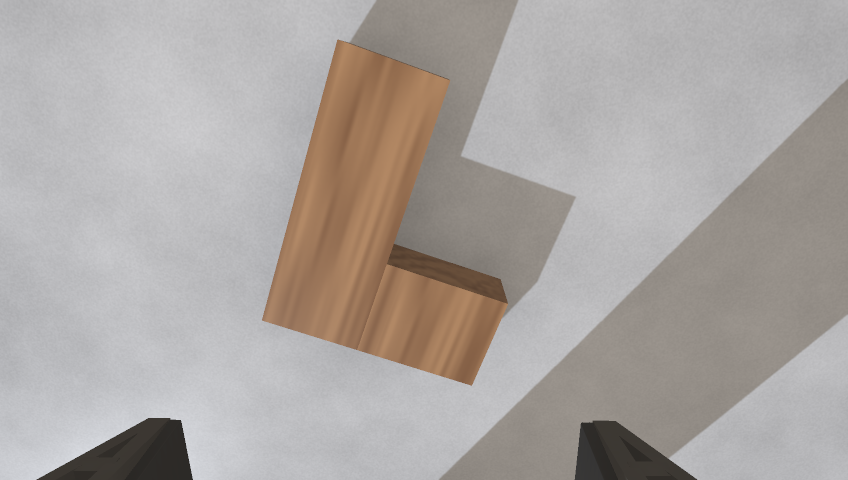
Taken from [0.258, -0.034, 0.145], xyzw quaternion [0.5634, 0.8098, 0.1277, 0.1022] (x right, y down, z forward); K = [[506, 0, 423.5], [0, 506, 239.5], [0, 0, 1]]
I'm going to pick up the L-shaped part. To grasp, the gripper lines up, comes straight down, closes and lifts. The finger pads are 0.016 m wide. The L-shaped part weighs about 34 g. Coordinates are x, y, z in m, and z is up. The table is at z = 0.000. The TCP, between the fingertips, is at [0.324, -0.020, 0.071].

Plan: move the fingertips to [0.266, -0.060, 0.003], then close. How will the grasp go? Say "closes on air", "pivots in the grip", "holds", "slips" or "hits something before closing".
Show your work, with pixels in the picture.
Open fingertips: [205, 61] and [467, 58]
Their height above the table: 0.003 m
Way in: clear.
The fingers overlap it by 0.014 m from their tips.
Width at the pads: 0.028 m
Once gripped, the pads press on it head-on.
Weight: about 34 g
Center of mass: [378, 238], 0.046 m horizontally from the middle of where it's gripped
The pads can hold that.
Answer: holds
